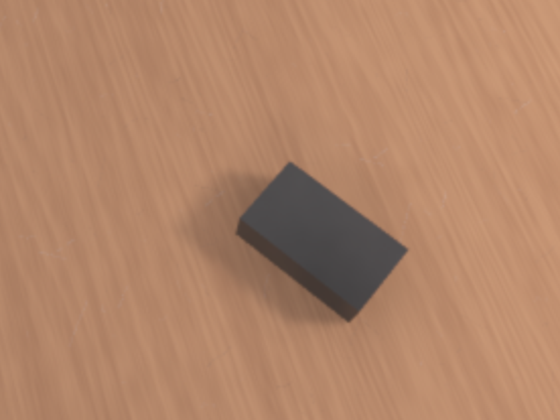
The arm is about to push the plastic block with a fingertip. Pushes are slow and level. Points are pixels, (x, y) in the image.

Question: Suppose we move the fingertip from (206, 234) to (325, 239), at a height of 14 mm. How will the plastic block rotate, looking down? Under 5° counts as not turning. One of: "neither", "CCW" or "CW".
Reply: CW
